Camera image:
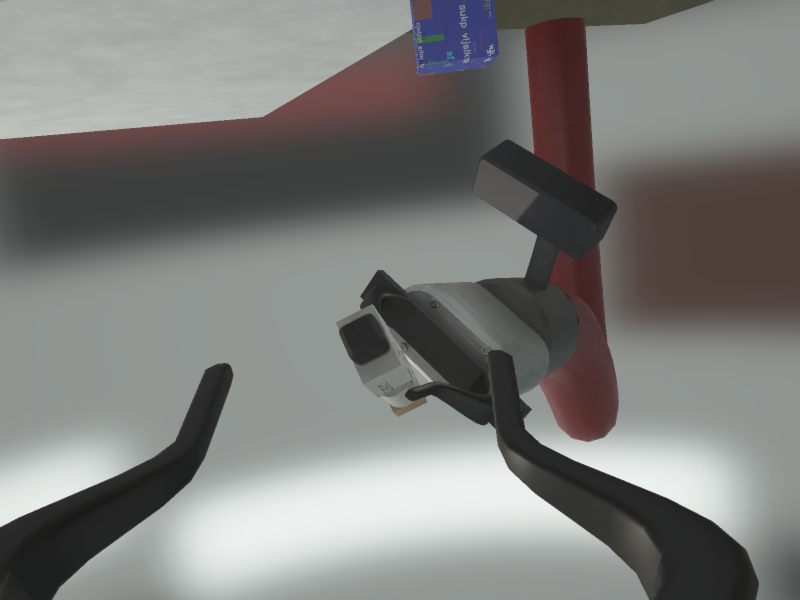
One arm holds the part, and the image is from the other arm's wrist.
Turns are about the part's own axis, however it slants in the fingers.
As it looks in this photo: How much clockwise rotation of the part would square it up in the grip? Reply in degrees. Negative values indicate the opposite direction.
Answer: -18.8

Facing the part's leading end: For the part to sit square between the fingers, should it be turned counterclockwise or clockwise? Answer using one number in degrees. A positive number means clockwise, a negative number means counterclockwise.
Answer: -18.8

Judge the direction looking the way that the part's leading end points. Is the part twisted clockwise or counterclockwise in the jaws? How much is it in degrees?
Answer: counterclockwise, 18.8°
